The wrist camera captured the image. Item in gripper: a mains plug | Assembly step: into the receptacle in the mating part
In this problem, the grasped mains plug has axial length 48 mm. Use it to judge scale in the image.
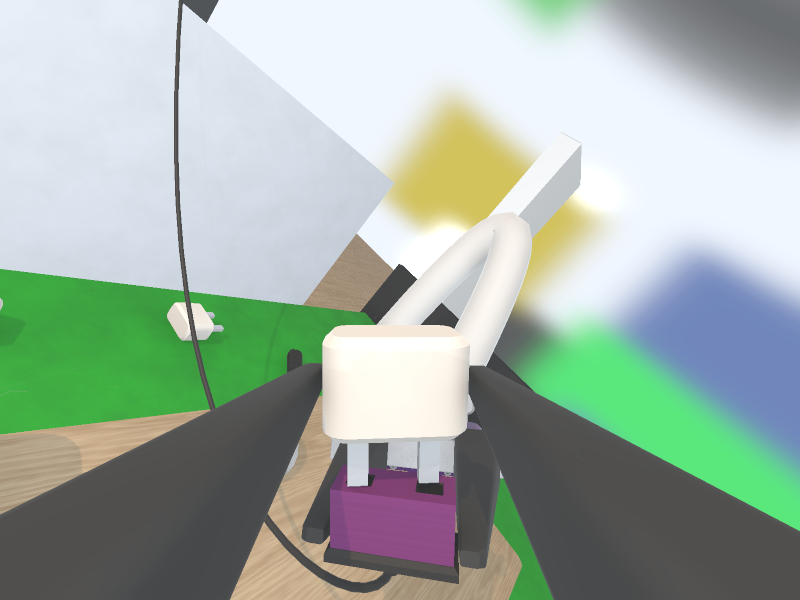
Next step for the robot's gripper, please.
Turn the mains plug 15° clockwise, as seen from its tail end. Shift the mains plug 0.5 mm right. Then slide it straight in.
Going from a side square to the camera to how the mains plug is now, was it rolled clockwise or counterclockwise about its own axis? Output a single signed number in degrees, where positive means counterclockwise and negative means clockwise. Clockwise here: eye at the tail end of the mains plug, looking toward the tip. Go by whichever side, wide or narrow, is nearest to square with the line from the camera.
6
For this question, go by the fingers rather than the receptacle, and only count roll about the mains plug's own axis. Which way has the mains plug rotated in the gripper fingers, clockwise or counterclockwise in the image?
Counterclockwise
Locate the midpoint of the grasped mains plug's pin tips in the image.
x=393, y=481
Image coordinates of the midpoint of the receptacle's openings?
x=394, y=483
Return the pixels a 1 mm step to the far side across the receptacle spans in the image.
2.0
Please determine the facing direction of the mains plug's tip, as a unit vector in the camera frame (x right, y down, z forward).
[-0.02, 1.00, 0.09]
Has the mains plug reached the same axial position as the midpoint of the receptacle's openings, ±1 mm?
yes
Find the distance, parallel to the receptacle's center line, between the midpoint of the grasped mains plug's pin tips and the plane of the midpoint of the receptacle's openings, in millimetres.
0.6 mm
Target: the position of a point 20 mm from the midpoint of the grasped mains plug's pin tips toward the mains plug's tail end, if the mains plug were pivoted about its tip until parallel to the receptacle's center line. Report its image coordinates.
x=394, y=420
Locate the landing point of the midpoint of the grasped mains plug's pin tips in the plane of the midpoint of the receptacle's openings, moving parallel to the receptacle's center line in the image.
x=393, y=483
